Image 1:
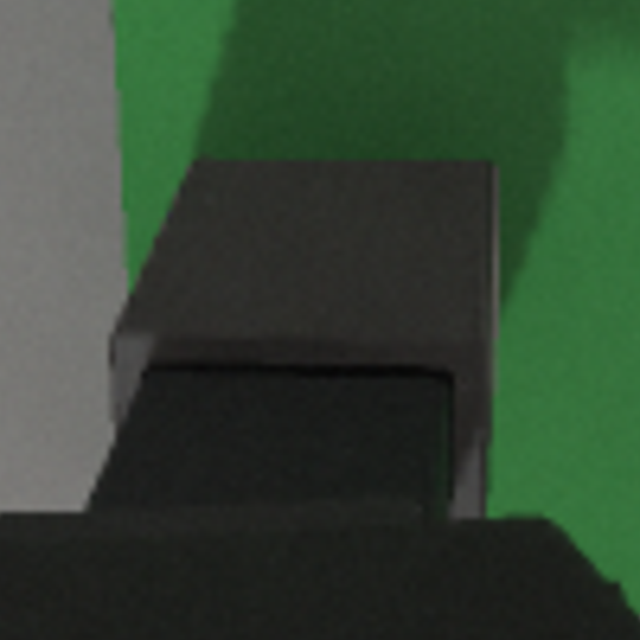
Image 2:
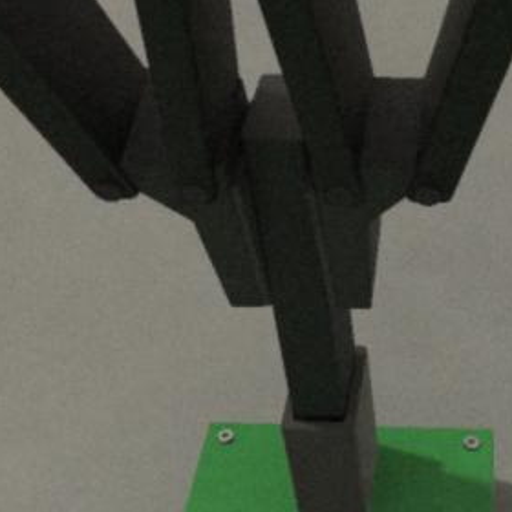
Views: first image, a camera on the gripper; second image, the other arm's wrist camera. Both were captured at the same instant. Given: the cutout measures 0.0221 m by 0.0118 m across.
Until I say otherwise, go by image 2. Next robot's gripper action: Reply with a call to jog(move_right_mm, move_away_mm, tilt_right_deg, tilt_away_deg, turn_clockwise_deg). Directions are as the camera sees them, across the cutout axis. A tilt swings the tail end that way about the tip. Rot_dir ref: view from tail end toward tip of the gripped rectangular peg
jog(0.0, 0.0, 0, 0, 0)
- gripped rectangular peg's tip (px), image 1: (295, 449)
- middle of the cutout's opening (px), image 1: (298, 438)
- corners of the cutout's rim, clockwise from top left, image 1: (140, 359), (455, 366), (454, 513), (148, 504)
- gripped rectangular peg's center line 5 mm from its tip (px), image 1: (286, 483)
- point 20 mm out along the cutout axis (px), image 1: (262, 584)
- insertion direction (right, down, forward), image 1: [0.16, -0.19, 0.97]
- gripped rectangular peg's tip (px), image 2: (324, 379)
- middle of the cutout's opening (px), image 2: (325, 385)
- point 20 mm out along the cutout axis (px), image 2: (315, 320)
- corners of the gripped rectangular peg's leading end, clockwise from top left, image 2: (306, 345), (356, 346), (344, 416), (291, 415)
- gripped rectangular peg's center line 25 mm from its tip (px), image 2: (311, 295)
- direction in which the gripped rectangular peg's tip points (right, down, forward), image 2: [0.03, 0.71, 0.70]
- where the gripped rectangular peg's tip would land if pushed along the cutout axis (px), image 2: (325, 385)
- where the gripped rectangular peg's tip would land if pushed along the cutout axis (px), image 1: (298, 437)
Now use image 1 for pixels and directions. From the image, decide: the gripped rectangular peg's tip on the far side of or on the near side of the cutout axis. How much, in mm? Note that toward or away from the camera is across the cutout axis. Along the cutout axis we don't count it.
near side, 0.1 mm
